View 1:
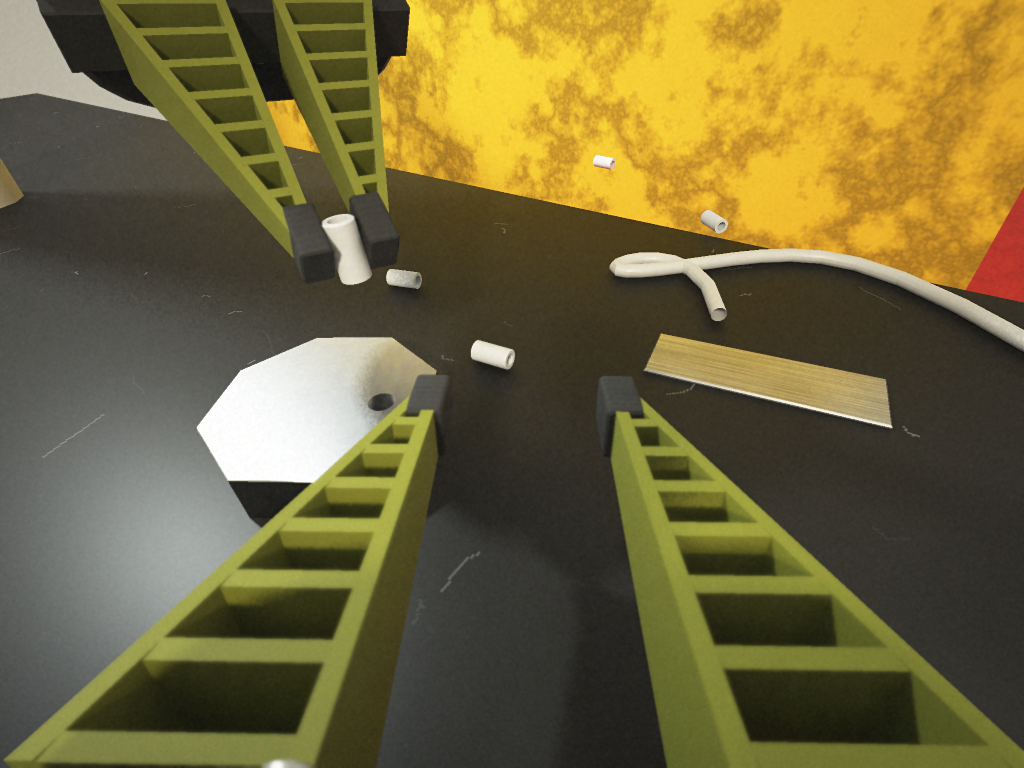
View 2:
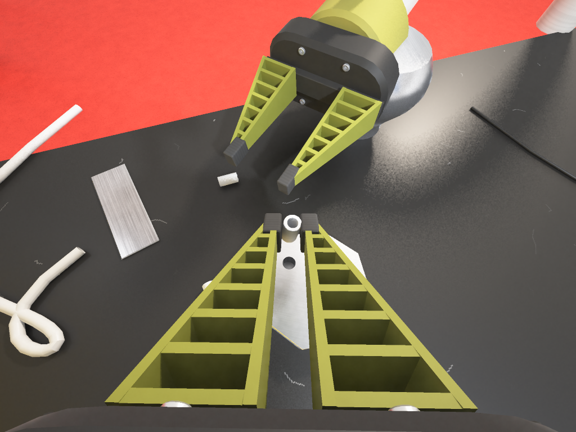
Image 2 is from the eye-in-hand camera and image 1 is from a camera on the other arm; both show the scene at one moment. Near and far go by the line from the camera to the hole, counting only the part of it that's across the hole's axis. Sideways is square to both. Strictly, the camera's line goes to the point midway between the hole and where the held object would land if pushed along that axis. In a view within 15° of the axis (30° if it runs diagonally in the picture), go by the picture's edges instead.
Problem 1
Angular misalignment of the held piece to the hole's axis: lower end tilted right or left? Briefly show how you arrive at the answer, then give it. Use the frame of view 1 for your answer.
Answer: Lower end at x=356, y=277
10 mm back along its center line: x=344, y=242
If it were straight, that would be at x=347, y=241
The difference has a component of 2.6 px left
At about 4.02 px/mm, that's 2.6 / 4.02 = 0.6 mm
Its rear end leans asin(0.6 / 10) = 3° that way, so its lower end points right
=> Right
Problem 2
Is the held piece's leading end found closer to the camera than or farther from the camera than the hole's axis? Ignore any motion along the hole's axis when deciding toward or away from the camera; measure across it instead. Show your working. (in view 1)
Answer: View 1: lower end at x=356, y=277, hole at x=381, y=401
View 2: lower end at x=289, y=235, hole at x=289, y=262
Let g be the gap along the axis, d the offset away from view 1's camera, and s the offset to the right in view 1
s ≈ 2.4 mm
In view 1 it looks 34.3 mm out along the axis: 0.78 g + 0.62 d - 0.01 s = 34.3
In view 2 it looks 13.7 mm out along the axis: 0.28 g - 0.96 d + 0.03 s = 13.7
Solving: g = 44.9 mm, d = -1.1 mm
=> Closer
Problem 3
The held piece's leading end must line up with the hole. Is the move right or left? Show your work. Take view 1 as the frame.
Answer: Lower end at x=356, y=277, hole at x=381, y=401
Gap along the axis ≈ 44.6 mm
Pushed straight in, it lands at x=389, y=401
Its miss has a component of 7.6 px right
Scale that way ≈ 3.19 px/mm
Offset = 7.6 / 3.19 = 2.4 mm
=> Left
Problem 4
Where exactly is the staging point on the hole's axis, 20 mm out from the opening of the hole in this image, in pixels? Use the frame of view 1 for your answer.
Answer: x=367, y=351
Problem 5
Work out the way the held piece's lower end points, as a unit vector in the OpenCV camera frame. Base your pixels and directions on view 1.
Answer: [0.11, 0.78, 0.62]
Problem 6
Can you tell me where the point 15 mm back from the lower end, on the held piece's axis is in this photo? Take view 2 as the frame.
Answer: x=292, y=223
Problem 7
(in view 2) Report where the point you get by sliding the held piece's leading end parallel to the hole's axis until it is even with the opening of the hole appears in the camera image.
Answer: x=285, y=260
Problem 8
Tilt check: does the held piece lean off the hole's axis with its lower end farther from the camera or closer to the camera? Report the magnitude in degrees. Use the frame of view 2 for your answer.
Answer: Farther, 2°
